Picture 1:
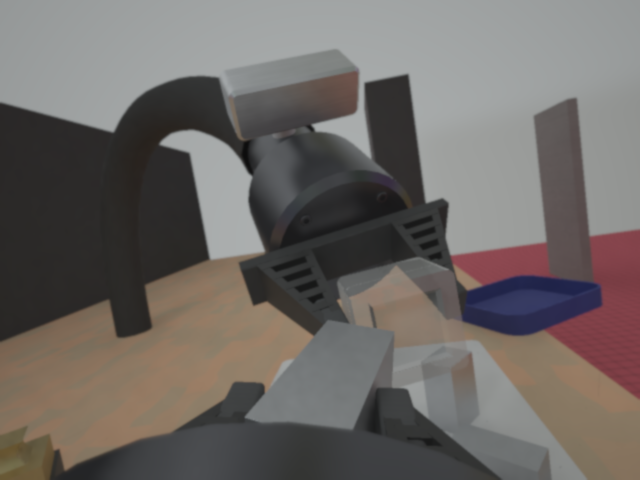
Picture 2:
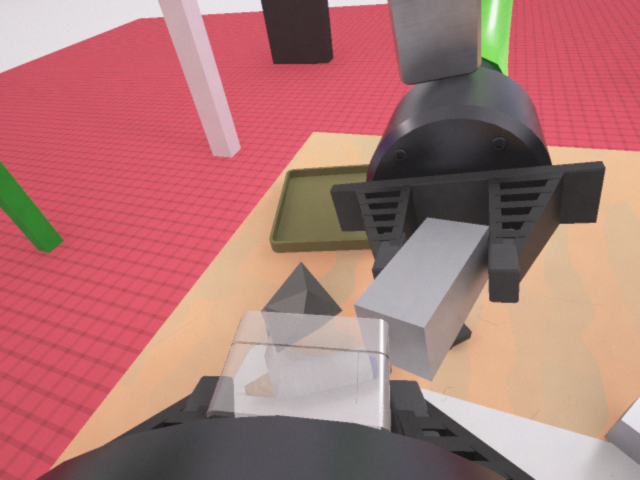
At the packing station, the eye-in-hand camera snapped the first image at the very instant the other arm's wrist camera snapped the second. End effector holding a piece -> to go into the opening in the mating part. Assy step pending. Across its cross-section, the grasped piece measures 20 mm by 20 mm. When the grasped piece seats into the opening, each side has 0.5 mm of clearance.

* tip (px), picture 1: (359, 356)
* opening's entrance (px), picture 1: (412, 332)
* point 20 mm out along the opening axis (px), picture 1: (440, 359)
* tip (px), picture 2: (392, 342)
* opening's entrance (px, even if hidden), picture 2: (317, 357)
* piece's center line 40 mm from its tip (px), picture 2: (452, 255)
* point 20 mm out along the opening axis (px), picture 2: (325, 298)
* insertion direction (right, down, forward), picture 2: [-0.11, 0.64, -0.76]
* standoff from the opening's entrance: 6.0 mm
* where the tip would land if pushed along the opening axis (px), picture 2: (392, 363)
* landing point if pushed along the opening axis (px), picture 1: (354, 348)
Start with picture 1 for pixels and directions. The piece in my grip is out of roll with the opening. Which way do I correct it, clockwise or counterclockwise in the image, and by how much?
Counterclockwise, by 14°.
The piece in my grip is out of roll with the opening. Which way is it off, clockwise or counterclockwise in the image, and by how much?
Clockwise, by 14°.
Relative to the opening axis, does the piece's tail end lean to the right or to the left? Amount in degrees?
left, 29°
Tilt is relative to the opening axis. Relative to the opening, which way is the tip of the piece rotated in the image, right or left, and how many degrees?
Right, 29 degrees
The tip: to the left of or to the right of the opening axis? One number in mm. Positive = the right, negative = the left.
-18.6
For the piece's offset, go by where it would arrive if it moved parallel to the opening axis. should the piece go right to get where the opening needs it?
yes
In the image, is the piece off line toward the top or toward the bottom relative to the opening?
Toward the bottom
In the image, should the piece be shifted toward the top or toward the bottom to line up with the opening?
Toward the top
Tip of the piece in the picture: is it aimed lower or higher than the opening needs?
higher
